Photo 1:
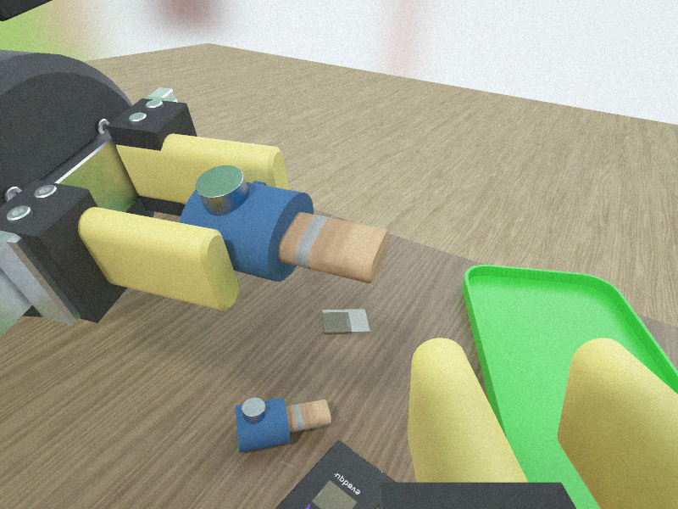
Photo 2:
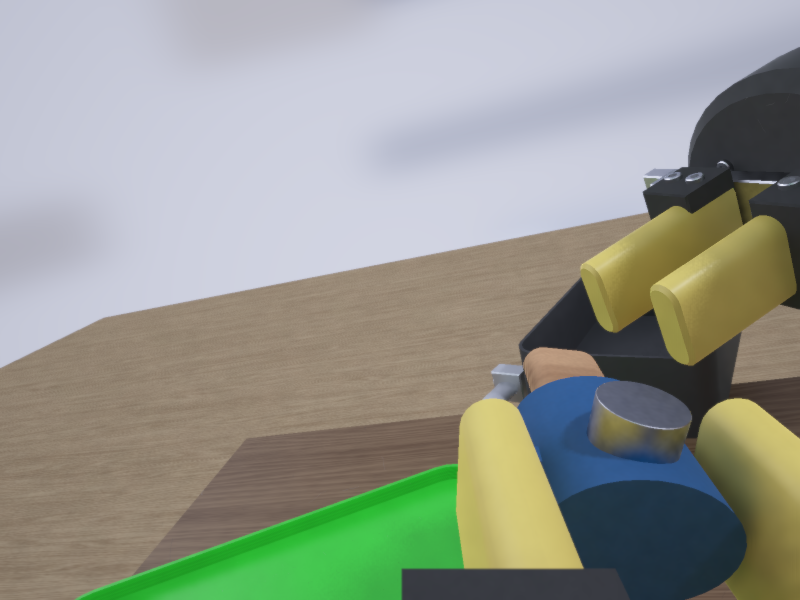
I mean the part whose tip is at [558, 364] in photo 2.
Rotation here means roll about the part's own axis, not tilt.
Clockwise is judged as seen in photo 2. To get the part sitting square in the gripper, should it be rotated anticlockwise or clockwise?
Anticlockwise

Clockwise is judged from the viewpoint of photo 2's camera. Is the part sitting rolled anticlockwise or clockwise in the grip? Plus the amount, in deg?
Clockwise, 4.5°
